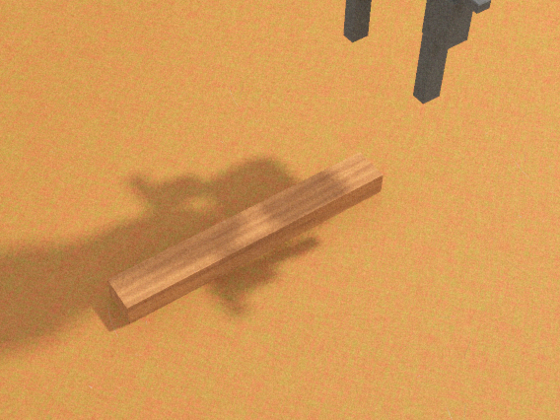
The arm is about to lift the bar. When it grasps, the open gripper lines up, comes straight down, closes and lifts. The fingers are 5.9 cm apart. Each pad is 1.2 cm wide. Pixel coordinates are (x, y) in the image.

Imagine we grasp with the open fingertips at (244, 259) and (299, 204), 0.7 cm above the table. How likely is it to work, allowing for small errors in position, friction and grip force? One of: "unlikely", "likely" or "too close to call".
unlikely
